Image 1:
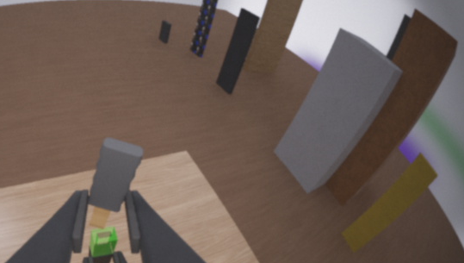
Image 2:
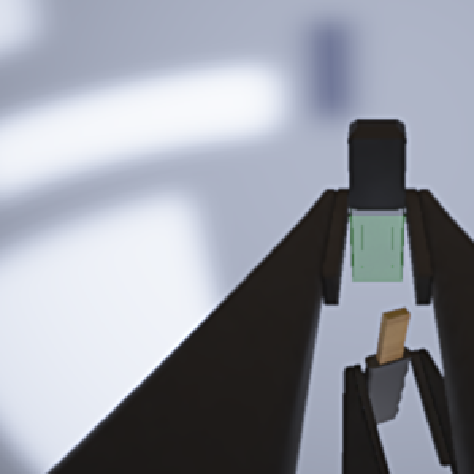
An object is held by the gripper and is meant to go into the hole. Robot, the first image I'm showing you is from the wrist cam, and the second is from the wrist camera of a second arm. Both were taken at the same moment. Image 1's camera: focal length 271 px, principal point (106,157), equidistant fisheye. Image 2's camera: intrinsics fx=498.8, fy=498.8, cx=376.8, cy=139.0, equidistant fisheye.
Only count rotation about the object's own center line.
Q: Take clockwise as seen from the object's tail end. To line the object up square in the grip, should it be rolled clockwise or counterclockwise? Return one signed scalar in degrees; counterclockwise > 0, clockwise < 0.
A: 11.7
